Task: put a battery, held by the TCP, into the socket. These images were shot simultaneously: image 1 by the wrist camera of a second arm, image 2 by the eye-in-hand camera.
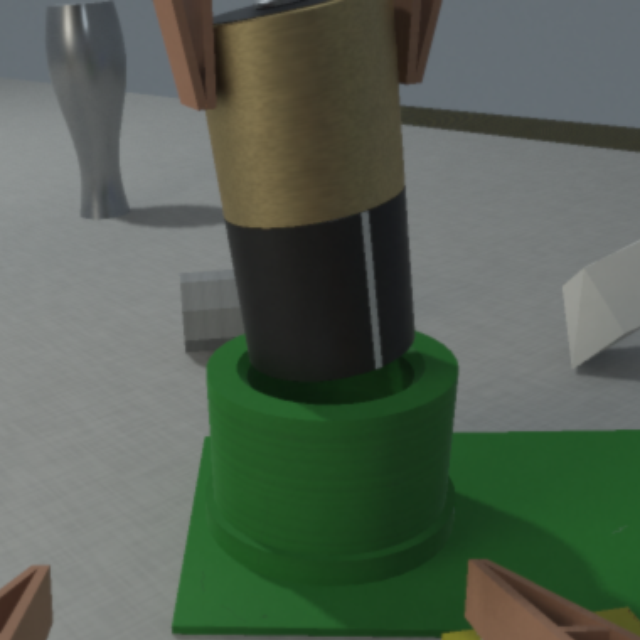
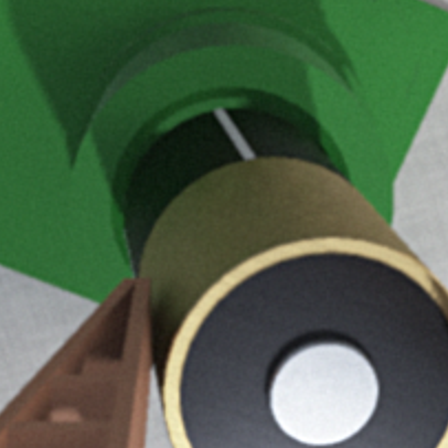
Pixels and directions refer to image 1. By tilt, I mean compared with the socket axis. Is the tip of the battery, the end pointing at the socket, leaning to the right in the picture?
Yes
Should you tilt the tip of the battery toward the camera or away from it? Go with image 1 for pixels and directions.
toward
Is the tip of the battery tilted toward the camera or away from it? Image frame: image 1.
away
